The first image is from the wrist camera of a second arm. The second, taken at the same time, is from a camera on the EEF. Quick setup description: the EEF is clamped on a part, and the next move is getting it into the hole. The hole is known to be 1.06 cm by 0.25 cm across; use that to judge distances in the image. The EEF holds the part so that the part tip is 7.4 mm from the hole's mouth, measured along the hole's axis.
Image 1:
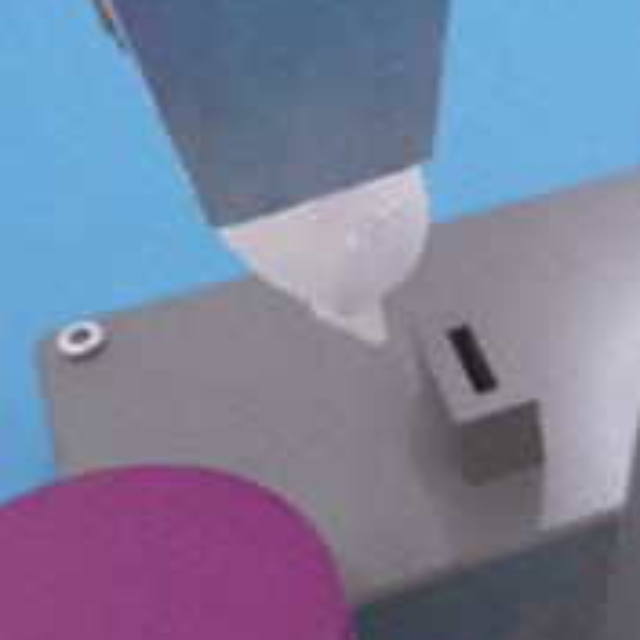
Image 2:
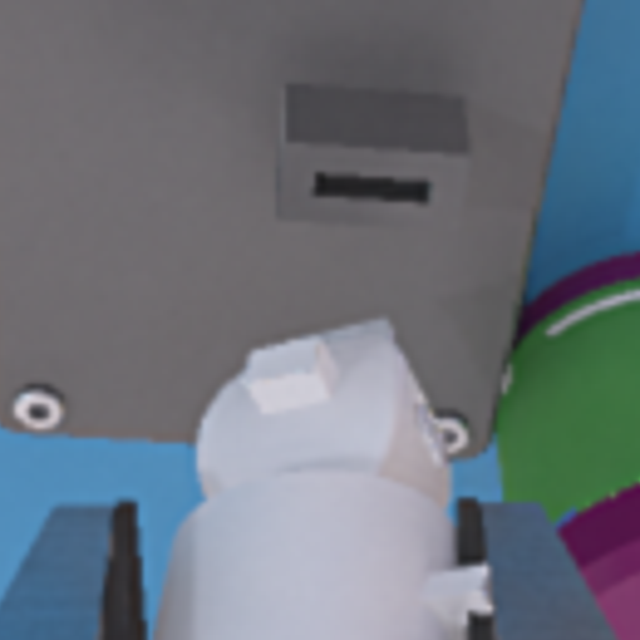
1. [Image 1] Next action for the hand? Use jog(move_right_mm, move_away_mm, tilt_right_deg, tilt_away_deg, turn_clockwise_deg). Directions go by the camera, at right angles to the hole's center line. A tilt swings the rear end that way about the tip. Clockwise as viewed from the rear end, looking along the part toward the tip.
jog(11.3, 0.1, 3, -6, 28)
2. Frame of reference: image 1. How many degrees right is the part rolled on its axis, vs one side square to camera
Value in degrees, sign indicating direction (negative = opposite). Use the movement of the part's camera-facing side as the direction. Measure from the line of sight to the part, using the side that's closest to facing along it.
32
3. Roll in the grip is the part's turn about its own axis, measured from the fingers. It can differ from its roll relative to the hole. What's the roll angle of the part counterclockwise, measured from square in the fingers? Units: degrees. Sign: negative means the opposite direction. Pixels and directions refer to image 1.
23
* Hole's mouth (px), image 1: [472, 358]
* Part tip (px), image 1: [351, 327]
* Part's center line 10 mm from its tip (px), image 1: [327, 245]
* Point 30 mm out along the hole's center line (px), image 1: [435, 123]
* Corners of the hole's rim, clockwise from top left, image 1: [445, 330], [468, 323], [499, 388], [476, 395]
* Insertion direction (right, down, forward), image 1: [0.00, 0.73, 0.68]
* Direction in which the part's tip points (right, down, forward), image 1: [0.08, 0.78, 0.61]
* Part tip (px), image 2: [342, 334]
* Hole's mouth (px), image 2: [372, 188]
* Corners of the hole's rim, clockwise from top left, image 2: [315, 172], [433, 181], [429, 204], [312, 195]
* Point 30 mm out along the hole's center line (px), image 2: [386, 414]
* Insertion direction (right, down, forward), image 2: [-0.01, -0.63, 0.78]
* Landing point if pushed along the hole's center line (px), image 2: [340, 283]
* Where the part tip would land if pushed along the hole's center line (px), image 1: [362, 379]
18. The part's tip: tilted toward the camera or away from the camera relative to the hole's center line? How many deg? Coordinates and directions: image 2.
Toward, 1 deg
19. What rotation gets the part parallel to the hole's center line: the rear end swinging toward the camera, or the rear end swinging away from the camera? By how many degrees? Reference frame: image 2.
Toward, 1 deg
